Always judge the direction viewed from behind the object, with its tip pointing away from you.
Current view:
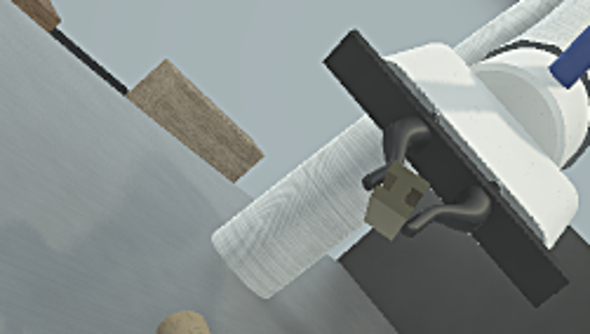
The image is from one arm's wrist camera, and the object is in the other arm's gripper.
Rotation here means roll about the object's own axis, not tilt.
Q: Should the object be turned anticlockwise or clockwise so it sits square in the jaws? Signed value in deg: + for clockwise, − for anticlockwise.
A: -15.5
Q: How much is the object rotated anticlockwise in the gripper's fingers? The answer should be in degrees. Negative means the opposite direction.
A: -15.5
